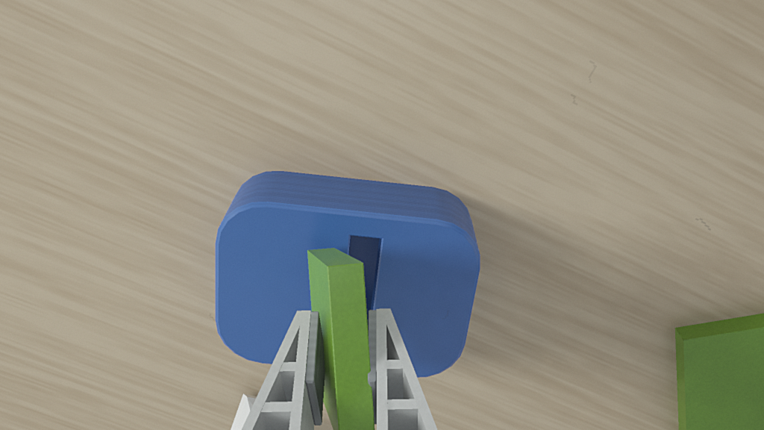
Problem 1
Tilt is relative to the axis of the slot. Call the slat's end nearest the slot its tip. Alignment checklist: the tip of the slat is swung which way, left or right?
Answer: left

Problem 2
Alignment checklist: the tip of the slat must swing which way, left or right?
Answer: right

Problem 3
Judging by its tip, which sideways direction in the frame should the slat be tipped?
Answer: Right

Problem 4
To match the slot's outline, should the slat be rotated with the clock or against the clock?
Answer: with

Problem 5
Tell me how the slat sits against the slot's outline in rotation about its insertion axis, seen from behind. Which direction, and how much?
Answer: Counterclockwise, 8 degrees

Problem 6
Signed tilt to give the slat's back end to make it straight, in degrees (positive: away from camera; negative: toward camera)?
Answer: +26°

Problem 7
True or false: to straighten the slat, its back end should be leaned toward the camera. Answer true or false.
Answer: false

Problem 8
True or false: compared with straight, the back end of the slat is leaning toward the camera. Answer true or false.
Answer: true

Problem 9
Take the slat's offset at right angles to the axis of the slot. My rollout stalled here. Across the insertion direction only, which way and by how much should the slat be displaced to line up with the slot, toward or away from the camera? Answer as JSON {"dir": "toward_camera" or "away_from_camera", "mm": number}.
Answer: {"dir": "toward_camera", "mm": 1.1}

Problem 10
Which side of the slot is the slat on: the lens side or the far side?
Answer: the far side

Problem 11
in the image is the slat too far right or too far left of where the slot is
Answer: too far left

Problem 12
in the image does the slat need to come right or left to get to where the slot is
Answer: right

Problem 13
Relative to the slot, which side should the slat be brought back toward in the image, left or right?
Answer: Right
